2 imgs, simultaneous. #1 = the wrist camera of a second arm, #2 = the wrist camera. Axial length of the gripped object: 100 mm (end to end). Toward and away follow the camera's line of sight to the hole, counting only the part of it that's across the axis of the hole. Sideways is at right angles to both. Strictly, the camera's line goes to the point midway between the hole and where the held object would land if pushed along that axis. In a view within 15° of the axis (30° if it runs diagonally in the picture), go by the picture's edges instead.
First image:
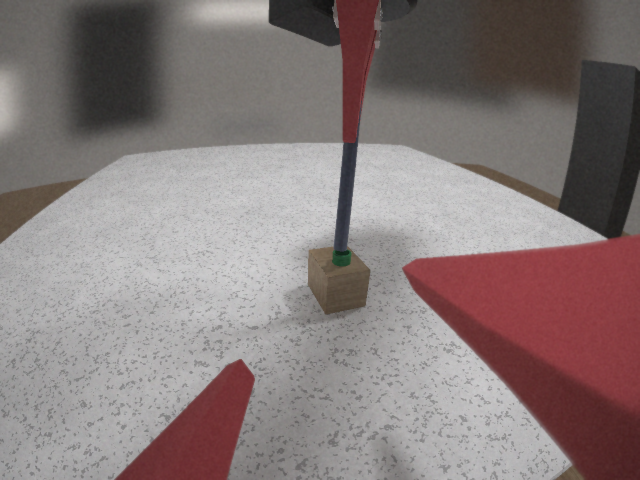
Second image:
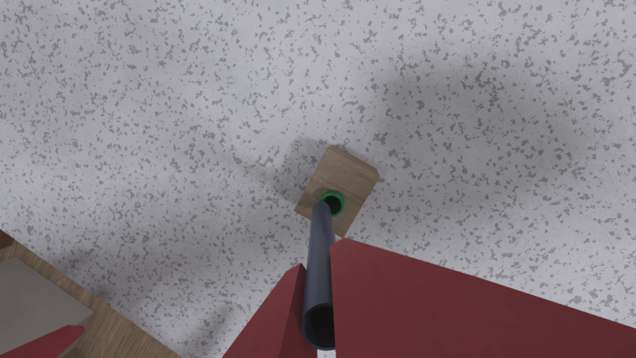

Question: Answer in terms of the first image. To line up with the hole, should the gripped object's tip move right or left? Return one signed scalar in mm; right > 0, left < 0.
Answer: 1.6
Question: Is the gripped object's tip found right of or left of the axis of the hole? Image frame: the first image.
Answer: Left
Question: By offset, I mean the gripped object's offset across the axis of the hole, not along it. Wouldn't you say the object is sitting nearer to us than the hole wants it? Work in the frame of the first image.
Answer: Yes
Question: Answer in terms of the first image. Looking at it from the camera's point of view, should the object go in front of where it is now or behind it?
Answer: behind
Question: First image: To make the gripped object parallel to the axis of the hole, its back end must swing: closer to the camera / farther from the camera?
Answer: Closer
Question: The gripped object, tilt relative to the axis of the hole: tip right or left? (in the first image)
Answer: Left
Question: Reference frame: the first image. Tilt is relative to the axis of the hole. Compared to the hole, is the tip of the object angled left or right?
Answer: Left.
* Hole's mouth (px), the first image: (342, 252)
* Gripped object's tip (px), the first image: (340, 248)
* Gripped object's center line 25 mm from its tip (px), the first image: (343, 213)
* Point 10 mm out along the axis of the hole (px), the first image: (343, 239)
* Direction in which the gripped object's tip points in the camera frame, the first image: [-0.08, 0.95, 0.30]
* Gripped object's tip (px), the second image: (321, 210)
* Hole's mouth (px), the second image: (331, 205)
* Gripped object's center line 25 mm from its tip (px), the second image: (321, 222)
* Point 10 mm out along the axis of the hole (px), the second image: (329, 210)
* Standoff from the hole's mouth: 4.9 mm
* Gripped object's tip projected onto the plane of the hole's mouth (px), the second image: (322, 207)
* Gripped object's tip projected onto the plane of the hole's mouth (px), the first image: (339, 255)
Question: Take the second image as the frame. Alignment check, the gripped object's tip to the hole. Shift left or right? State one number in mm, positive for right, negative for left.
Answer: 4.0
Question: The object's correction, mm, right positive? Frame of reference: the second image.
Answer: 4.0 mm
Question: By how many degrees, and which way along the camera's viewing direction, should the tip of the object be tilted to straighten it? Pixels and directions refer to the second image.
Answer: 6° toward the camera
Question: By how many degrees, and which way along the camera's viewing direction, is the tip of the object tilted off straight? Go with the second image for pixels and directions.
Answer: 6° away from the camera
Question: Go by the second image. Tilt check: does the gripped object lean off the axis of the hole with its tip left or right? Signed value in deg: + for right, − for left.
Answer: -6
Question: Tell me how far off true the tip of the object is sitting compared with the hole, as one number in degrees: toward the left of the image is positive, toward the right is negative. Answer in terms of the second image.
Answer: 6°
